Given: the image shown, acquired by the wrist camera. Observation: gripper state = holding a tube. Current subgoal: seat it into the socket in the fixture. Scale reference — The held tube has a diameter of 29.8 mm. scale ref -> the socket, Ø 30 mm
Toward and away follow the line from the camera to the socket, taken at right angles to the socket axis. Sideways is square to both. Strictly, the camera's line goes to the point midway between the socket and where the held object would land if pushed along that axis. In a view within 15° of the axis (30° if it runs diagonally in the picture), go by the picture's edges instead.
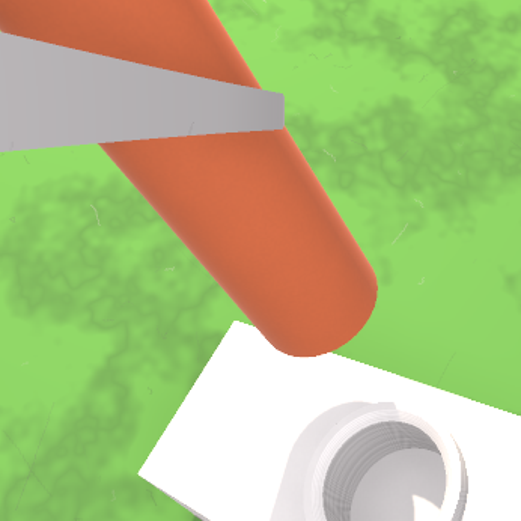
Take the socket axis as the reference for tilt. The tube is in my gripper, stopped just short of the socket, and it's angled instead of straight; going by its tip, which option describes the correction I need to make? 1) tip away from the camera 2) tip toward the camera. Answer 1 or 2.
2
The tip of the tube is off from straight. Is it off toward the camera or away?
away
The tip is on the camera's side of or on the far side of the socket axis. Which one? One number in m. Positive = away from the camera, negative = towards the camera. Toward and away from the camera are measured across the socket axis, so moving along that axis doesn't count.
0.0270
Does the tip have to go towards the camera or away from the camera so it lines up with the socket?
towards
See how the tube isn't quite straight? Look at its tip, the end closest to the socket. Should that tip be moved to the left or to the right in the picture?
Right
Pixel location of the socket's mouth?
(378, 480)
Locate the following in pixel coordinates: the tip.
(317, 299)
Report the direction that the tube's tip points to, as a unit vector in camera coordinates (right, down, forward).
[0.42, 0.65, 0.63]
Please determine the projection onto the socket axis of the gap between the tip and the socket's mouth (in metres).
0.0268 m
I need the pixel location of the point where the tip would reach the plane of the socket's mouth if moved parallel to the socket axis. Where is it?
(366, 358)
